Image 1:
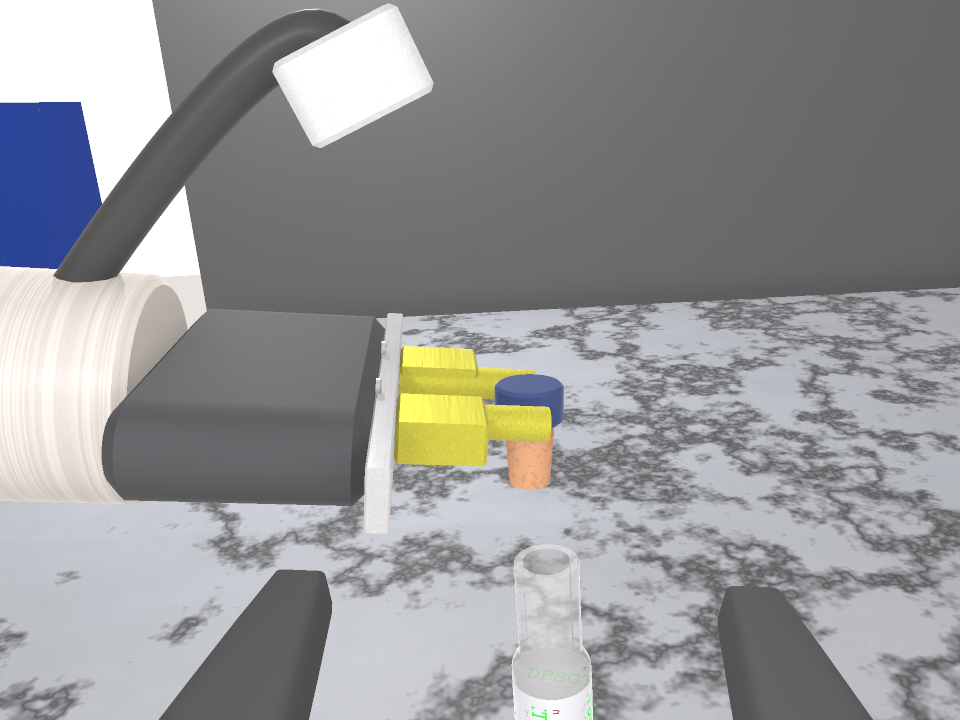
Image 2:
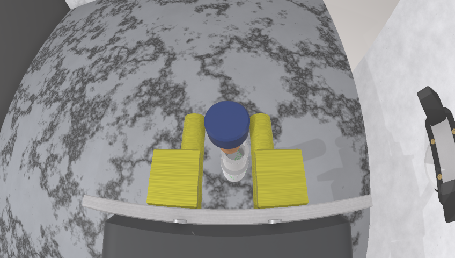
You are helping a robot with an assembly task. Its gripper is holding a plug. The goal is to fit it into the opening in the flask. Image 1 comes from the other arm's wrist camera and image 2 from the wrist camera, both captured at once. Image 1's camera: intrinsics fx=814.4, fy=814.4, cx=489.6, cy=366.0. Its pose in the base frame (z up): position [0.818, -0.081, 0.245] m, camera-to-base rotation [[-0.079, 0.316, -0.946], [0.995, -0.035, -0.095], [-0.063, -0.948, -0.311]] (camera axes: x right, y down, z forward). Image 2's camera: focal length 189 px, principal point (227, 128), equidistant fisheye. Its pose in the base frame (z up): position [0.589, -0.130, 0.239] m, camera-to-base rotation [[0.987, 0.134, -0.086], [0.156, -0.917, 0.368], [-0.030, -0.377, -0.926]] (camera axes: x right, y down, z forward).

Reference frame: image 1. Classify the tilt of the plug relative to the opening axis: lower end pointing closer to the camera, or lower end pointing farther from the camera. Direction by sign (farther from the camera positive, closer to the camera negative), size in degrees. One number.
-1.4
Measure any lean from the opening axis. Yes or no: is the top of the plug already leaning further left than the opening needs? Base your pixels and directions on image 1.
no
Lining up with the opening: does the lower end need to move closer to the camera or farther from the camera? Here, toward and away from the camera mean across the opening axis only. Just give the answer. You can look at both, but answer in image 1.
Closer
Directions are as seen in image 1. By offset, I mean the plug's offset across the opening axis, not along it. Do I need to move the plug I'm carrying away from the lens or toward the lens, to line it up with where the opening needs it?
I need to move it toward the lens.
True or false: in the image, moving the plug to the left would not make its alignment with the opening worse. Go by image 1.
False
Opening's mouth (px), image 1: (546, 561)
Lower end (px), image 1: (529, 480)
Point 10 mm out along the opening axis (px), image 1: (545, 534)
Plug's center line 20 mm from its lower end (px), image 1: (529, 422)
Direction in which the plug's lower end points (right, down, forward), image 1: [0.02, 0.96, 0.29]
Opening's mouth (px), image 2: (235, 150)
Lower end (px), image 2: (229, 143)
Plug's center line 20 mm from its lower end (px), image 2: (228, 130)
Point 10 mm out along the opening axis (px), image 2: (235, 146)
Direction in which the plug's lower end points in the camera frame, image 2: [0.05, 0.42, 0.91]
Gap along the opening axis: 28 mm
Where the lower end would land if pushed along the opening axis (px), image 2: (230, 154)
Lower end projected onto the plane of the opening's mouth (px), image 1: (533, 556)
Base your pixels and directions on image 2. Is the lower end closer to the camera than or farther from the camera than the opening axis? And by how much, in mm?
4 mm closer
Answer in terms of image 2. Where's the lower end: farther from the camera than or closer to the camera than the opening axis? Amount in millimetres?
4 mm closer
